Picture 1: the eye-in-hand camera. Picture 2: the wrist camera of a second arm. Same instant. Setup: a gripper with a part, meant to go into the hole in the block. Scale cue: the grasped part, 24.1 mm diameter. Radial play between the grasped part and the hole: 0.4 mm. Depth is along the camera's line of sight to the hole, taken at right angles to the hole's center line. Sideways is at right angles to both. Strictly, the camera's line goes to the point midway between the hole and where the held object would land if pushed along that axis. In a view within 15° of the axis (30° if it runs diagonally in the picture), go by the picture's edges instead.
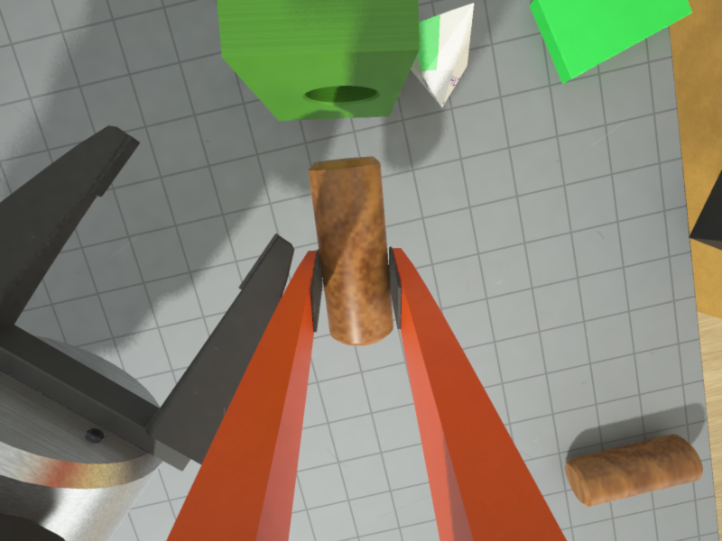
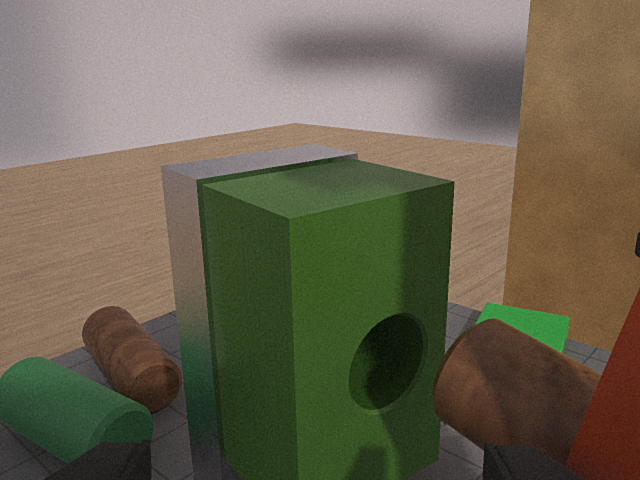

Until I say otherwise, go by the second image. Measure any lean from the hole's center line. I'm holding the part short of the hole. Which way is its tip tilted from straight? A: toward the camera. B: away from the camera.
A

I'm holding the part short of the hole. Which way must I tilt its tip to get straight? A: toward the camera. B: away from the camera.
B

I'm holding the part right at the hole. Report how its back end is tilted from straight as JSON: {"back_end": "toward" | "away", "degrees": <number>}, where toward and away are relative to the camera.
{"back_end": "away", "degrees": 8}

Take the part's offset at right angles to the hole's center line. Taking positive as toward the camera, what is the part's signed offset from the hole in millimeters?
+6.4 mm

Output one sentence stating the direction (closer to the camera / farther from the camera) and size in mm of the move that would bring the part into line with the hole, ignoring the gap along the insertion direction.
Move it 6.4 mm farther from the camera.

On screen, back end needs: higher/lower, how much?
Higher, 4°

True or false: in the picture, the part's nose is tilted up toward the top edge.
True

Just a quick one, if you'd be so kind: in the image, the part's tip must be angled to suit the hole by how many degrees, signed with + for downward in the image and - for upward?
+4°

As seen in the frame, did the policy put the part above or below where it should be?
Above

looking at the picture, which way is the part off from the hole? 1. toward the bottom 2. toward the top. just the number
2

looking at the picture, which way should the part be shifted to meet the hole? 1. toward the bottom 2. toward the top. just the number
1
